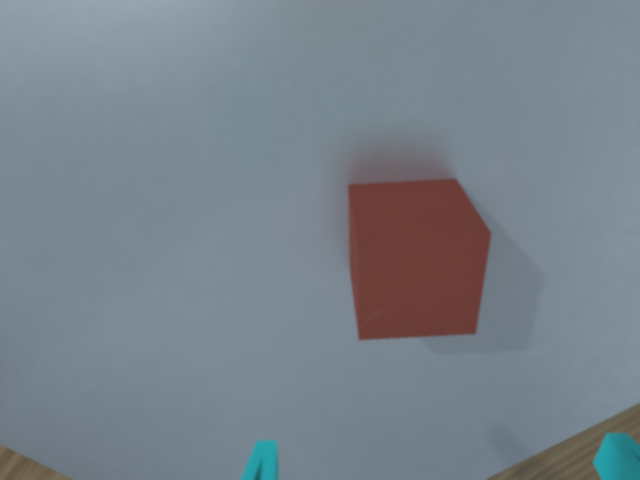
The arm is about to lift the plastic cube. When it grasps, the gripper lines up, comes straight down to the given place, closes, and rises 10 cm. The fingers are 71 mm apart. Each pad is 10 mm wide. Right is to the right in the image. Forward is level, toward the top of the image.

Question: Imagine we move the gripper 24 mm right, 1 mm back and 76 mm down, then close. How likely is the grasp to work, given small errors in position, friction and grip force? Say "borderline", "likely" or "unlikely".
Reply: borderline
